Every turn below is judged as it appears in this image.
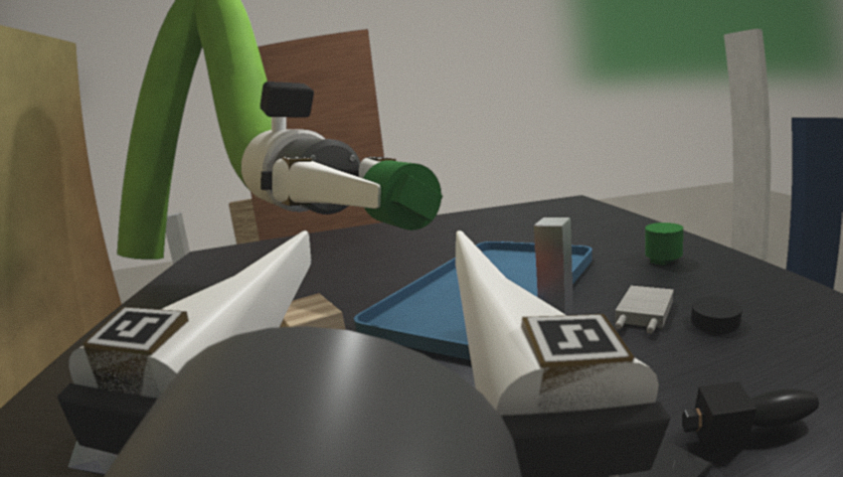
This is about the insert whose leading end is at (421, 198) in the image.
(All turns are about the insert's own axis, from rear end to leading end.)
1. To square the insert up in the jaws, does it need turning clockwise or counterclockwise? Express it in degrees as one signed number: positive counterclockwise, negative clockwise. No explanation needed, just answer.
26
